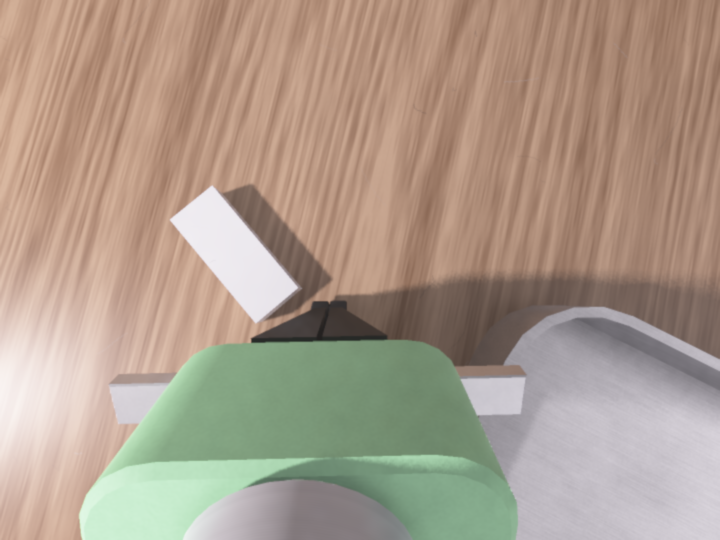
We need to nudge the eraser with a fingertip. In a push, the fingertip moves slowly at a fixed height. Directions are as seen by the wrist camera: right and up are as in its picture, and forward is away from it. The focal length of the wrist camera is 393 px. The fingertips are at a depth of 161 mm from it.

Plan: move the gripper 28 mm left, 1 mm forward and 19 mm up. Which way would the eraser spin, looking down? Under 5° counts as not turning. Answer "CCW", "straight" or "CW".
straight
